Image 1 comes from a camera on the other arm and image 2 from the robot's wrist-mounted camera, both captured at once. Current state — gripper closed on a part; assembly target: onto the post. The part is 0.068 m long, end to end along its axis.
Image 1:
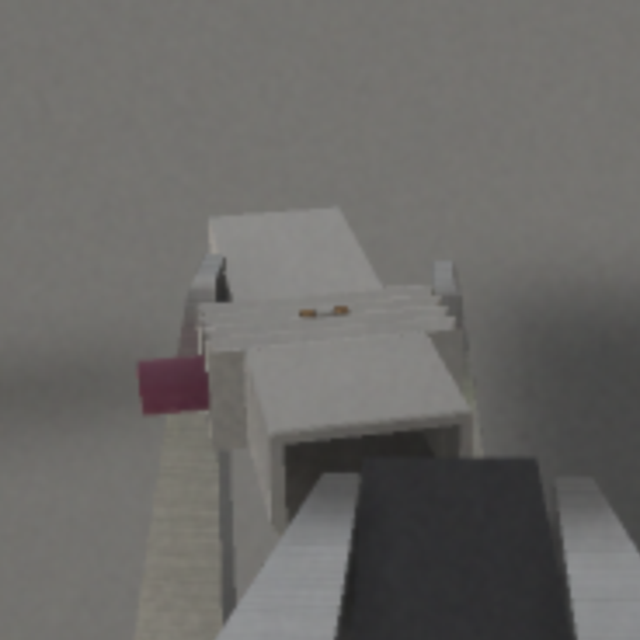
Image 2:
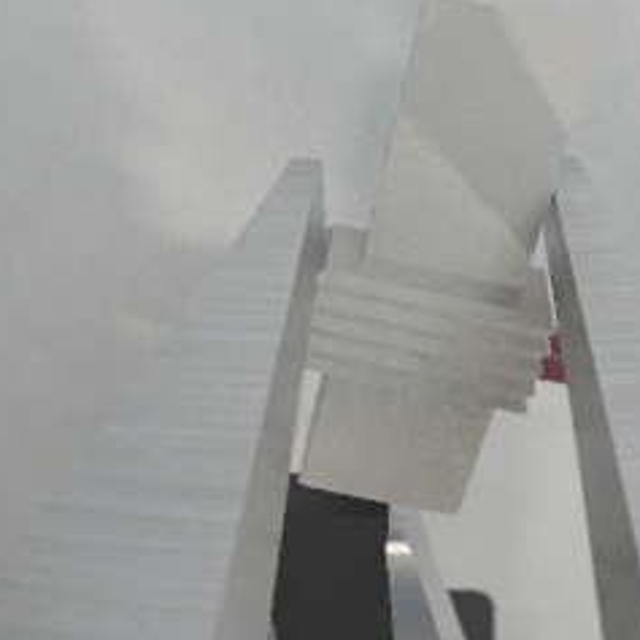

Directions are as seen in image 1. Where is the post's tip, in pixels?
(449, 494)

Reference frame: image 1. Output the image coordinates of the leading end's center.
(373, 474)

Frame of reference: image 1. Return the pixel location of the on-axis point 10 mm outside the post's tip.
(447, 450)

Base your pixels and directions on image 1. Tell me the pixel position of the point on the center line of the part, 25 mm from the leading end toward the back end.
(328, 367)

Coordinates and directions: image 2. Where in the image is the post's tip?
(326, 494)

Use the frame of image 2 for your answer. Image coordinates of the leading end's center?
(380, 472)

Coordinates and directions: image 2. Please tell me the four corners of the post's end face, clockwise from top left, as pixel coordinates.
(270, 470), (390, 476), (386, 517), (261, 511)

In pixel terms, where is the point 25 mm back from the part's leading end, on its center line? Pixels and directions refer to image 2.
(424, 326)

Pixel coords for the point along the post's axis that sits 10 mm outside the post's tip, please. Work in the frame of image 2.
(322, 443)

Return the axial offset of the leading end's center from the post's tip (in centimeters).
0.55 cm

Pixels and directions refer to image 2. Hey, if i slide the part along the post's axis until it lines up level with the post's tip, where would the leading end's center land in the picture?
(381, 499)

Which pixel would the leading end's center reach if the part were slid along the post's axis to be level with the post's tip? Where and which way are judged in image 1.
(372, 500)

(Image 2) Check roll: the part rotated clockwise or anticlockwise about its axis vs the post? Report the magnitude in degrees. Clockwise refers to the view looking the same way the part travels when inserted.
0 degrees

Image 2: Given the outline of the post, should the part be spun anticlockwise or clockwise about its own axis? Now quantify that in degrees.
0 degrees

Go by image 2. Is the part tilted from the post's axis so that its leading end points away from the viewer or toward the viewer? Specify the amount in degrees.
toward, 2 degrees

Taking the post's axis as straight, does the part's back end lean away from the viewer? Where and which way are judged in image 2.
yes

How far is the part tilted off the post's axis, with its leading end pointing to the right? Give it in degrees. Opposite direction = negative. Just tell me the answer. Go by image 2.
-14

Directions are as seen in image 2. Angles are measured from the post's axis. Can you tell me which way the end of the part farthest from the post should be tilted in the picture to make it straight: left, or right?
Left

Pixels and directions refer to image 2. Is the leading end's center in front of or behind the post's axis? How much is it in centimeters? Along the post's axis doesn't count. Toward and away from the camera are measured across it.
in front, 0.16 cm

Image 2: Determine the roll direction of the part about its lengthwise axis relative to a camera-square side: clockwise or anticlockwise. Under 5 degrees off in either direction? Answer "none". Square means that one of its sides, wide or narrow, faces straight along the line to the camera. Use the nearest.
anticlockwise

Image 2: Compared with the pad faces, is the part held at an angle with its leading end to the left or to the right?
left

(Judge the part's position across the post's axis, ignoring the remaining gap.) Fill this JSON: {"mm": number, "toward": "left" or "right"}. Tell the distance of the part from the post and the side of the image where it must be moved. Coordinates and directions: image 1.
{"mm": 7.8, "toward": "right"}
